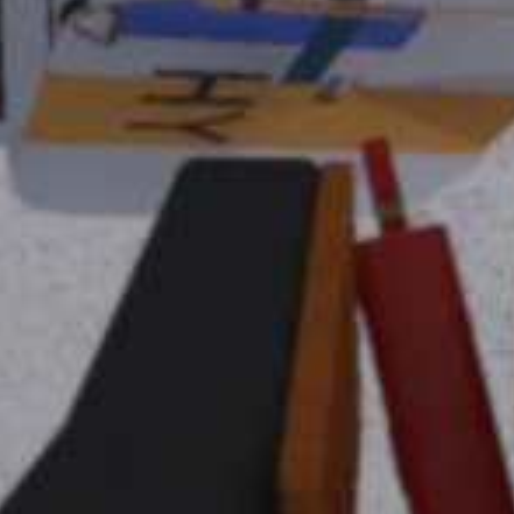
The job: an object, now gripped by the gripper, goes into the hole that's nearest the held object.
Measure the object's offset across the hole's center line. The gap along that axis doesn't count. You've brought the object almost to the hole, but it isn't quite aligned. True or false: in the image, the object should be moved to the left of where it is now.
True
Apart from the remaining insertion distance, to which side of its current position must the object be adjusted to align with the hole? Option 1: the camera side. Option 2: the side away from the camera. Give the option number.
2
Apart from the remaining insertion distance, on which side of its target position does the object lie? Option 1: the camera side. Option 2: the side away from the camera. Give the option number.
1
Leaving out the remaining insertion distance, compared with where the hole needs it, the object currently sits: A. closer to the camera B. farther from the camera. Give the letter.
A
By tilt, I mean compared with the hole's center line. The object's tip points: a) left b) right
a
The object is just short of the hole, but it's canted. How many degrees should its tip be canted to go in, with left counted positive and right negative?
-7°
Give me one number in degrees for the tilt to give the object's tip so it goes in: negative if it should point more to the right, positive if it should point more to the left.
-7°
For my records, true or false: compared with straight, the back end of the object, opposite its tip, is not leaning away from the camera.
False
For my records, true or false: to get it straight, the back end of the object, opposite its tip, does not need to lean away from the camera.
True
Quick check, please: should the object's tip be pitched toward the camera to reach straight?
No
